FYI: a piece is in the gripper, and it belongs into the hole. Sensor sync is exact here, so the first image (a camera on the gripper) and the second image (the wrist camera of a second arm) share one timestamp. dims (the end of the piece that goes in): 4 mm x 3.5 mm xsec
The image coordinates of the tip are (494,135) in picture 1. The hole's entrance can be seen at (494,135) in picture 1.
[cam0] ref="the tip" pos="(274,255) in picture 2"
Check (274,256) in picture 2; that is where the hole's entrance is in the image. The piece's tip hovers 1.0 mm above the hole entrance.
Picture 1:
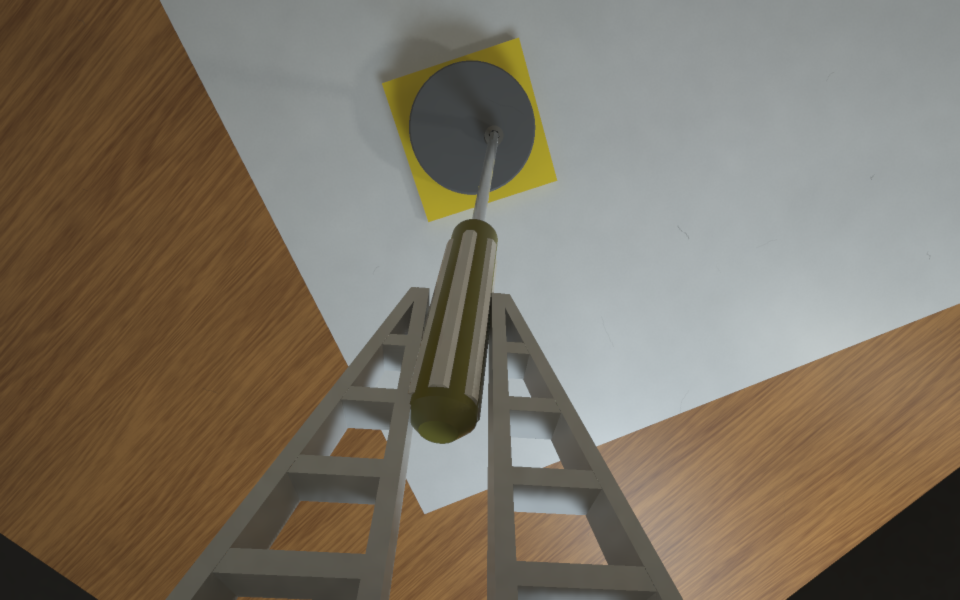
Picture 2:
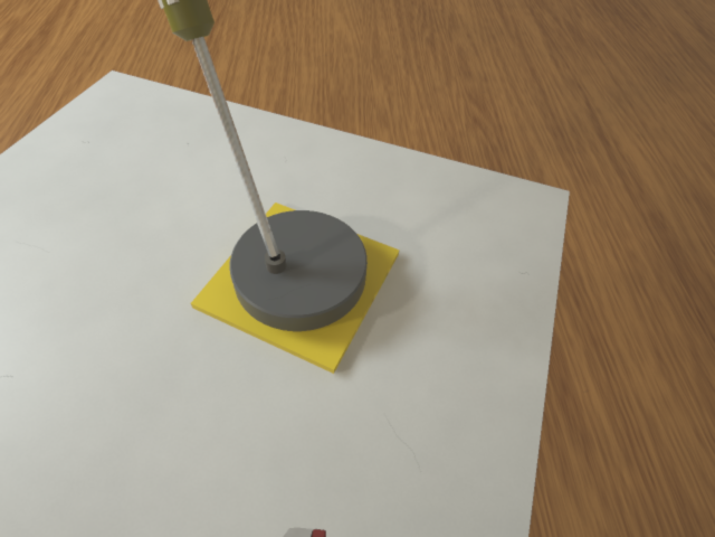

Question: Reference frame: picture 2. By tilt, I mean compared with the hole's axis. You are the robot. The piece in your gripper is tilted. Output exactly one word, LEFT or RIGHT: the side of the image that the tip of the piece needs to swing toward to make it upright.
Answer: LEFT
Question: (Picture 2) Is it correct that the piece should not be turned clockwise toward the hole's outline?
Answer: Yes
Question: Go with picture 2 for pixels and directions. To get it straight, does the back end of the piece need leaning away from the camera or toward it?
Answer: Toward the camera
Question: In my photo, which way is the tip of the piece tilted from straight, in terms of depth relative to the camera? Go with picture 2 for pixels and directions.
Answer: Toward the camera
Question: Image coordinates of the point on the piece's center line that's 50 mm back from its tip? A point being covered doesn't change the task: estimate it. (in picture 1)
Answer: (484,189)
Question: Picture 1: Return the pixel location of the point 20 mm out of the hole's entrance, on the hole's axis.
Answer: (497,127)
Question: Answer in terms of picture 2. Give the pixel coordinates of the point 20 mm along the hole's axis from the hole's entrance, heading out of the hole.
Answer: (269,221)
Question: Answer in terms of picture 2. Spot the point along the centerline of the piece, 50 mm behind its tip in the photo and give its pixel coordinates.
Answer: (228,126)
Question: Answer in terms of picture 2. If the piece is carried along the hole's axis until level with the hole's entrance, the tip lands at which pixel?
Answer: (274,256)
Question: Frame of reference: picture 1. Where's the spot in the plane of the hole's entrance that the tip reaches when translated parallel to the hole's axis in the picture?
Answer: (494,135)
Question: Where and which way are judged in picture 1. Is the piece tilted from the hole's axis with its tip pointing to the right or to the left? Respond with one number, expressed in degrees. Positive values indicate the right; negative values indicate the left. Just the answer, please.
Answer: +7
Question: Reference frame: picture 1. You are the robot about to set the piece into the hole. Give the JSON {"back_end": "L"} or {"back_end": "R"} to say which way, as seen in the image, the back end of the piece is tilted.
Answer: {"back_end": "L"}
